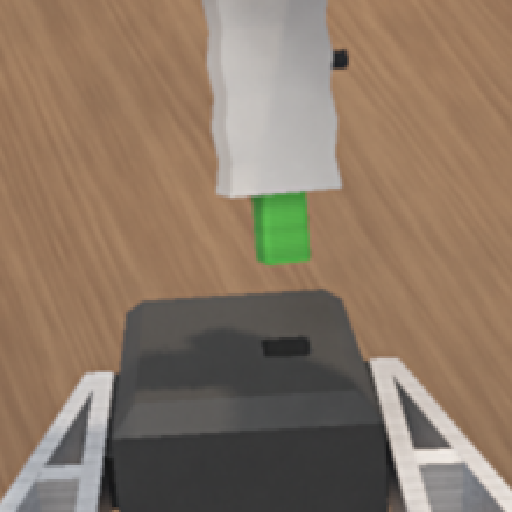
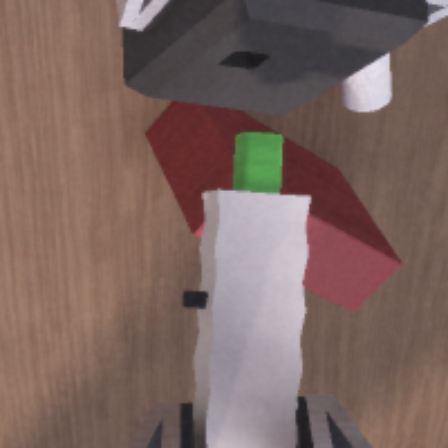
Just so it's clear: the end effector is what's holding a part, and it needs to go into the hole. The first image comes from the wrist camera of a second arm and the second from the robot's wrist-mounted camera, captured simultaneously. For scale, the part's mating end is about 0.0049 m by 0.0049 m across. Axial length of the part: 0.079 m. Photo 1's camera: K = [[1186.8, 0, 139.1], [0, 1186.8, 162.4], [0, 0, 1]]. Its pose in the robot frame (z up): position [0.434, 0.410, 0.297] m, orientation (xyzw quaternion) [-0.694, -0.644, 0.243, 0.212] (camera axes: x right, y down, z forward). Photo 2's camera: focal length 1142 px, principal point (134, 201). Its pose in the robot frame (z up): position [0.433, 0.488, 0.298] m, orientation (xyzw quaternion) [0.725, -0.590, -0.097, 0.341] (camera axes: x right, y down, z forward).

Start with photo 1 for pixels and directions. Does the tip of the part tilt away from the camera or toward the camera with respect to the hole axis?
toward
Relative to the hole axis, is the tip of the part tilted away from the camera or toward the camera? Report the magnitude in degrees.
13 degrees toward
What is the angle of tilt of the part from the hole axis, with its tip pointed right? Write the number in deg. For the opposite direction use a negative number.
1
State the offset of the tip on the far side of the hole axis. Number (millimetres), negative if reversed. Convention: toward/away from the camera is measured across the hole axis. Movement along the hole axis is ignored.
-2.3
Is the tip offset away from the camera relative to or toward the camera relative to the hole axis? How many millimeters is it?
2.3 mm toward
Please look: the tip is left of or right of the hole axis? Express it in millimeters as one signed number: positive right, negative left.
0.2
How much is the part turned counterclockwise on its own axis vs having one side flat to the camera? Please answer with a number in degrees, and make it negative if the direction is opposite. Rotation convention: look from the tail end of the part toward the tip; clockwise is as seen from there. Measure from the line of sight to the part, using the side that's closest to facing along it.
15
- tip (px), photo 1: (283, 260)
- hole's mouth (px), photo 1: (286, 346)
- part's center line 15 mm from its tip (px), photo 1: (272, 115)
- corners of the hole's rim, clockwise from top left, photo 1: (261, 338), (307, 335), (312, 354), (264, 357)
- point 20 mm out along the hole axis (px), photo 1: (276, 167)
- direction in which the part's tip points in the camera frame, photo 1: [0.08, 1.00, 0.04]
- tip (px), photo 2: (259, 135)
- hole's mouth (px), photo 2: (244, 60)
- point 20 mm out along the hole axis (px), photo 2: (254, 215)
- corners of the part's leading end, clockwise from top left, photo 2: (233, 135), (246, 131), (285, 134), (271, 138)
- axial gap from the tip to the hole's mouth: 10.6 mm
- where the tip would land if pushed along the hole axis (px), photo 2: (253, 53)
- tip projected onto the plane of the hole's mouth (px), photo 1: (288, 355)
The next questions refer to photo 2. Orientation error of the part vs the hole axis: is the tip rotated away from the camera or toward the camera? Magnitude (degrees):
11 degrees toward
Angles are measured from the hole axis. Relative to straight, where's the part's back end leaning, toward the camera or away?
It's leaning away from the camera.
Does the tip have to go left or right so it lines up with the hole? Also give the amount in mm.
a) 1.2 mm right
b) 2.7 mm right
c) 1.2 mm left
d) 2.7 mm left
c
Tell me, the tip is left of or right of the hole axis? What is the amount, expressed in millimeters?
1.2 mm right
